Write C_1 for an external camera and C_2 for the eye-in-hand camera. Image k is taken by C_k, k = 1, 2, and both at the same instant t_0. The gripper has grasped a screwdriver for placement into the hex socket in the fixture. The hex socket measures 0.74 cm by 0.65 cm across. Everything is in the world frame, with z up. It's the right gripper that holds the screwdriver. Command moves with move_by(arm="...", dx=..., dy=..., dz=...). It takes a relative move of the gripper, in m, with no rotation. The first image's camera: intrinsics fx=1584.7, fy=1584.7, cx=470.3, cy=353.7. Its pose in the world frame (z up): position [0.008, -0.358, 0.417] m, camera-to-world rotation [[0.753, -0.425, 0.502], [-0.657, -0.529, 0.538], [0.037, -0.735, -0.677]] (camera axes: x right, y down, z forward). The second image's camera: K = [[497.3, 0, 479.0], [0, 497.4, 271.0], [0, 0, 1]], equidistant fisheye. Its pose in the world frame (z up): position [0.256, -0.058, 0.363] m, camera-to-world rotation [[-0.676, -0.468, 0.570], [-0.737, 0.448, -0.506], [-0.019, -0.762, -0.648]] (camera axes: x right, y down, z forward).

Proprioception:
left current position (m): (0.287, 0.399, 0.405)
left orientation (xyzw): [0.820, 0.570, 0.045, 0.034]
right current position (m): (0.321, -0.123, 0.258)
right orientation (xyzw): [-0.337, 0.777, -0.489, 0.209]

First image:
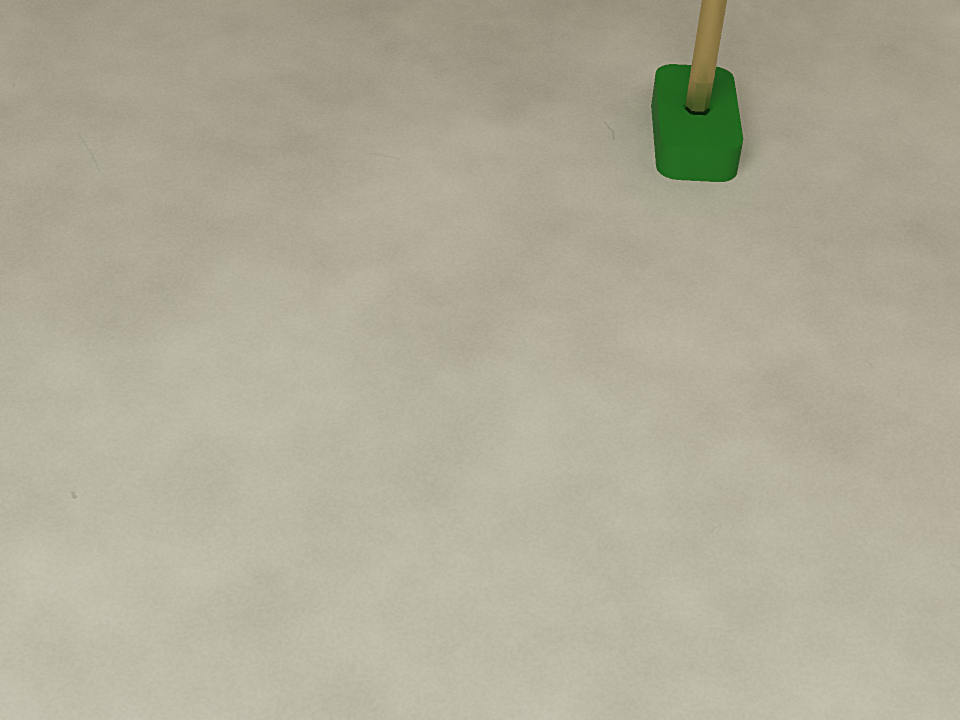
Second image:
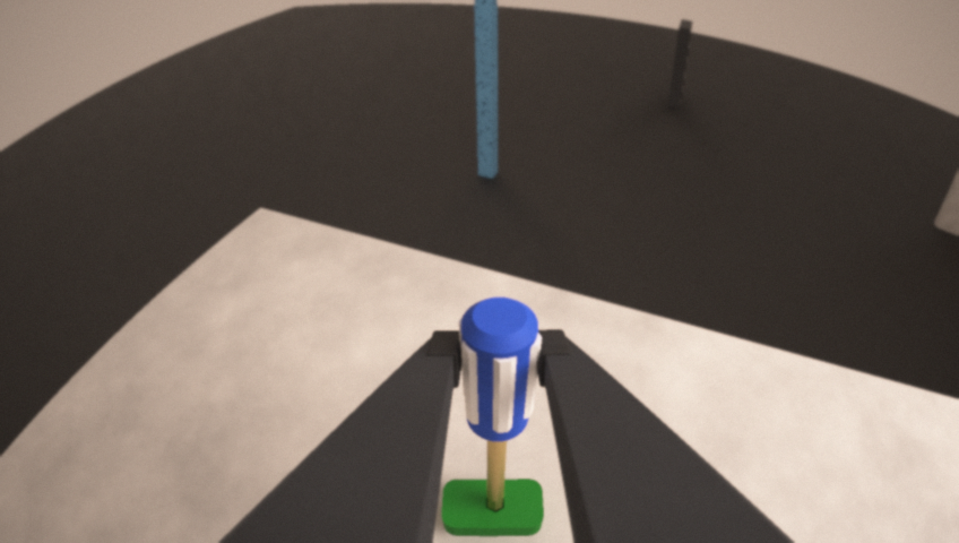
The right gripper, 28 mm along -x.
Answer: move_by(arm="right", dx=-0.028, dy=0.000, dz=0.000)
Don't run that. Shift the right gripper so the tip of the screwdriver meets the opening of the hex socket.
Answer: move_by(arm="right", dx=0.000, dy=0.000, dz=0.000)
